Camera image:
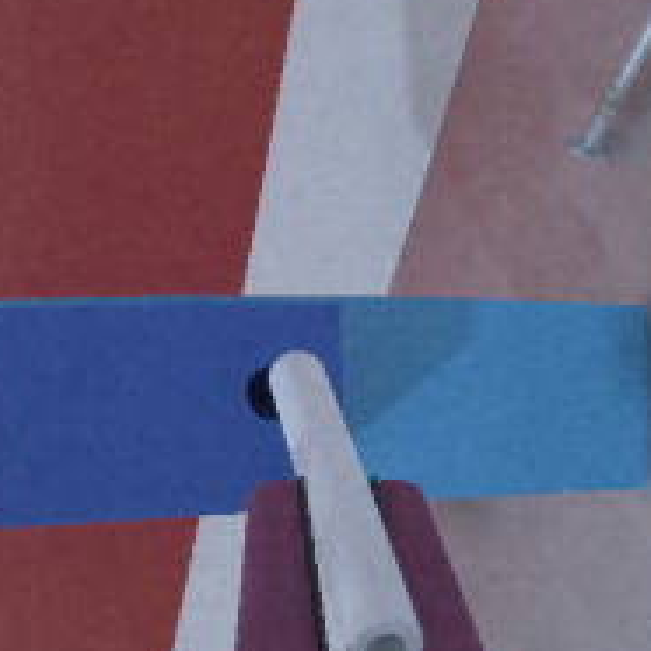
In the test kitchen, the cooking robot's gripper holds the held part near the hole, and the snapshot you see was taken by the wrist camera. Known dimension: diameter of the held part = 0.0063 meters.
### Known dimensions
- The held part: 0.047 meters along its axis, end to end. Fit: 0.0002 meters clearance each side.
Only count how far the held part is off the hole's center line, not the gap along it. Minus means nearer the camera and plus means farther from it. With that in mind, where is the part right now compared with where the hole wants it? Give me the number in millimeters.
-3 mm
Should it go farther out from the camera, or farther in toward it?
Farther out from the camera, 3 mm.
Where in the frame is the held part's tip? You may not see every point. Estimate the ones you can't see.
(297, 376)
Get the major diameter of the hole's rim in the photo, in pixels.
54 px
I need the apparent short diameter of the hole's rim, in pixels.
50 px
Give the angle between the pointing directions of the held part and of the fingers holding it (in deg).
19°
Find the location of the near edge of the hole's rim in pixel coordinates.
(248, 392)
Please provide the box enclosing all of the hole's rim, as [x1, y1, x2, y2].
[248, 365, 298, 419]
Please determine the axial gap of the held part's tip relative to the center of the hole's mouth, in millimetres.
15 mm
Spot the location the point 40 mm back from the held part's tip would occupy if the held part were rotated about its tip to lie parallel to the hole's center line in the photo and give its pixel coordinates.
(481, 377)
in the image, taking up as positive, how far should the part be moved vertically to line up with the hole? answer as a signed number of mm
-2 mm
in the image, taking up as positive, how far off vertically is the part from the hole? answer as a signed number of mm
+2 mm
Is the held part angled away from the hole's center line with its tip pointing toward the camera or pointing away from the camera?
Away
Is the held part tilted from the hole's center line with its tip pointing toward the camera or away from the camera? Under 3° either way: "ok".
Away
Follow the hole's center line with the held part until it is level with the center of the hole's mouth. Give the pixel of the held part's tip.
(253, 376)
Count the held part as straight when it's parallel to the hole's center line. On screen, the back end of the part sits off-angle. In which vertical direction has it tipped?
Down
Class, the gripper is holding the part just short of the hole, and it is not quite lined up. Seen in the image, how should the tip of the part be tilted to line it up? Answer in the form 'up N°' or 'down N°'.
down 27°
